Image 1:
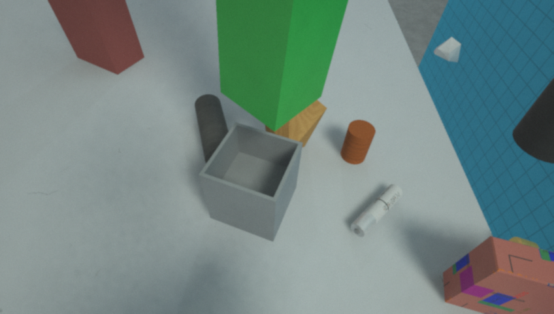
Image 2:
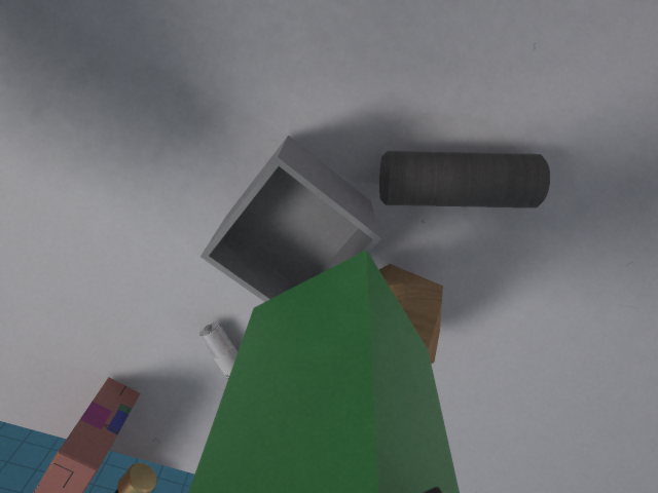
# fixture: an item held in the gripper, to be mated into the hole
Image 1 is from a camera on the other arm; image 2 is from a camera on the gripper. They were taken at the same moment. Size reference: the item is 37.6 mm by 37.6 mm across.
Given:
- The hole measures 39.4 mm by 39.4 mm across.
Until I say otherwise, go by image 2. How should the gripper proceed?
Swing the item's back end 2 degrees to the right and 3 degrees toward the viewer, pivoting on its tip. Turn it 20 degrees anticlockwise, as seen from its back end. Shift the item 17.7 mm to the left and 14.0 mm toward the viewer. Then slide it straight in.
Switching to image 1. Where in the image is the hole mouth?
[253, 157]
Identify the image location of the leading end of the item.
[271, 94]
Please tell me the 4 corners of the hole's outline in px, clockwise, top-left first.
[236, 125], [298, 144], [273, 197], [203, 173]
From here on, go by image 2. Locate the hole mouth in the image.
[290, 247]
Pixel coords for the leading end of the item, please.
[341, 329]
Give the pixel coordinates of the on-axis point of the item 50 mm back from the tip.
[335, 462]
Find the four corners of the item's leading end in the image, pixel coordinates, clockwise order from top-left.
[253, 307], [366, 249], [428, 350], [320, 397]
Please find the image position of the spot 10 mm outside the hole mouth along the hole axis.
[288, 258]
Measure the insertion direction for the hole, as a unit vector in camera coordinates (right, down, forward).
[0.00, -0.35, 0.94]
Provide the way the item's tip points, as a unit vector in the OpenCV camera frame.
[0.05, -0.40, 0.91]
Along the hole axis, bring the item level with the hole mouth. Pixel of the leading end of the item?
[339, 288]
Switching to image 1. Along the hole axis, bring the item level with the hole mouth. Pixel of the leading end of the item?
[270, 131]
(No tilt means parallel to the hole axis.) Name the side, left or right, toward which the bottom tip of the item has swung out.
left
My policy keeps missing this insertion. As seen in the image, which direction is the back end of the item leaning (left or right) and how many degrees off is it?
Right, 4 degrees
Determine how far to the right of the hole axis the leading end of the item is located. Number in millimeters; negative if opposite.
9.9
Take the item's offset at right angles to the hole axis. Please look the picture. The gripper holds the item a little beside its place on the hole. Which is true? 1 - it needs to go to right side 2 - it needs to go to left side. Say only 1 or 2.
2
